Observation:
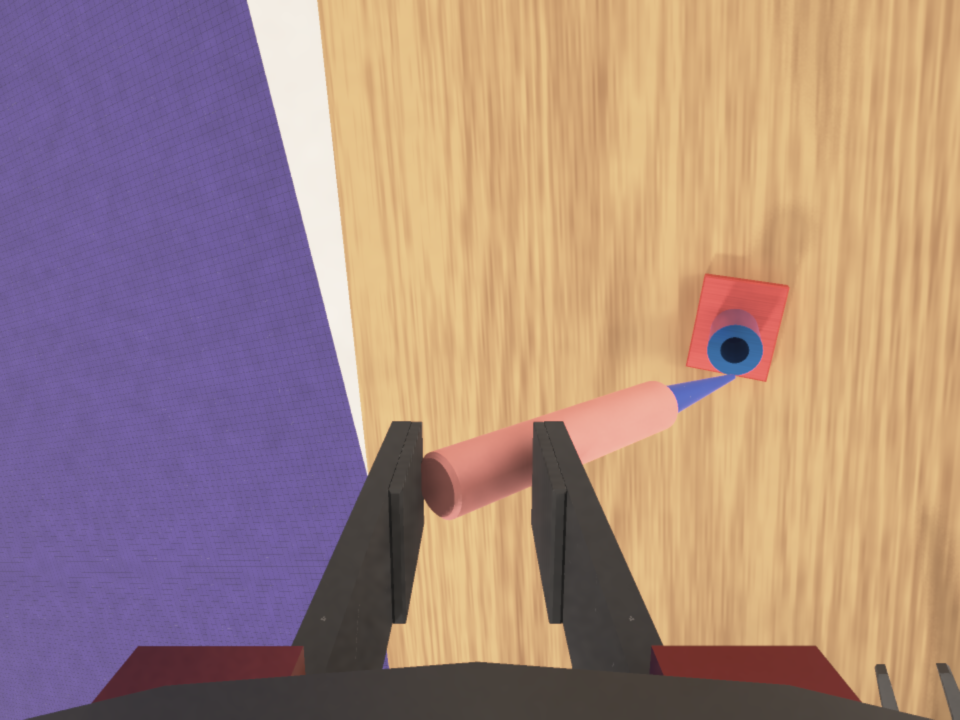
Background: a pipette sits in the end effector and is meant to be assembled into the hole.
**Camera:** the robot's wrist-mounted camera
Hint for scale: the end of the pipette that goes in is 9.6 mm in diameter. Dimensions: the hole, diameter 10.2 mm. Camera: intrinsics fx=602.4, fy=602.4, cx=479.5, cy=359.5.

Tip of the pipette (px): (732, 376)
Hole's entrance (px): (734, 350)
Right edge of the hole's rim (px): (749, 351)
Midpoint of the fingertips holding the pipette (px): (477, 473)
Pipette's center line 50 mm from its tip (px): (640, 411)
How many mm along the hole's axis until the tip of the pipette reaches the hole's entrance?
Can't tell exactly from nearly end-on: about 34 to 60 mm. A side view would help.
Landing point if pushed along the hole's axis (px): (732, 352)
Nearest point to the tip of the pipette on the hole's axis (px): (735, 373)
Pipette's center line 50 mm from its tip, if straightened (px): (733, 424)
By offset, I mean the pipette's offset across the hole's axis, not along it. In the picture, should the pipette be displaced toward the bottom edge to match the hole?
No
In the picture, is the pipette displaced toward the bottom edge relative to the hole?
Yes
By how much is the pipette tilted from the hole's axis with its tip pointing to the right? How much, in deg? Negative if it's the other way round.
27.4
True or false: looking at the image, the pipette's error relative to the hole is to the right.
False
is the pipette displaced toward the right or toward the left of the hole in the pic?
toward the left
